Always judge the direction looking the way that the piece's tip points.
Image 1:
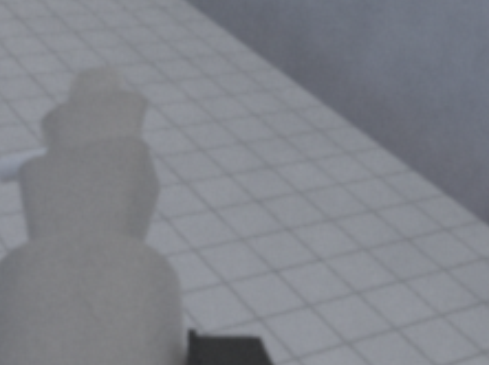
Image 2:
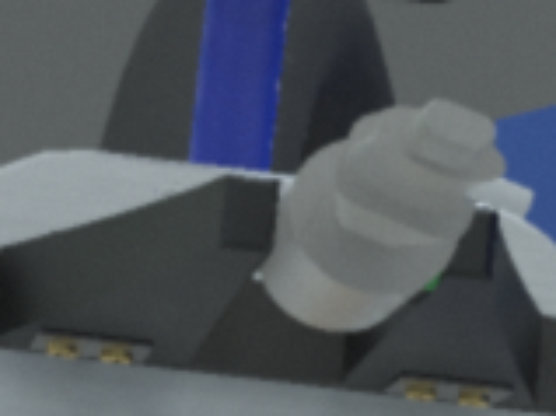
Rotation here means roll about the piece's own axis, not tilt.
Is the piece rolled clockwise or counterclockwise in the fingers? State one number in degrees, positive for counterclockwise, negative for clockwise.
15

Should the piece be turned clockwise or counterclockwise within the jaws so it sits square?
clockwise
